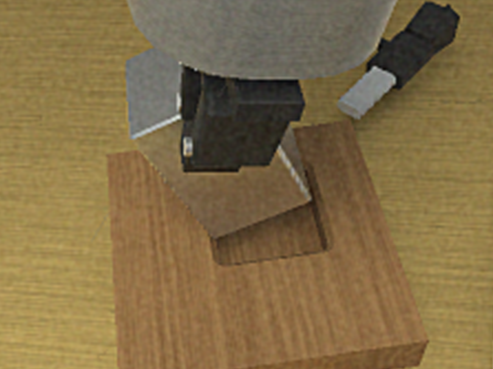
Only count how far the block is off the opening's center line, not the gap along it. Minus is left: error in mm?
-3.9 mm
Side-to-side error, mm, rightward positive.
-3.9 mm
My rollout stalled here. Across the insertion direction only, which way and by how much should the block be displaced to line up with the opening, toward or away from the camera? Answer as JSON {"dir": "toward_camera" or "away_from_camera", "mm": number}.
{"dir": "toward_camera", "mm": 4.7}
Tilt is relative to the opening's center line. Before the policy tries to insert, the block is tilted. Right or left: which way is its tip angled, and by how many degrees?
Right, 22 degrees
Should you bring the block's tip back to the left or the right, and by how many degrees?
The left, 22°
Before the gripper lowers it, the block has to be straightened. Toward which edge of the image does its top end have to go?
Right
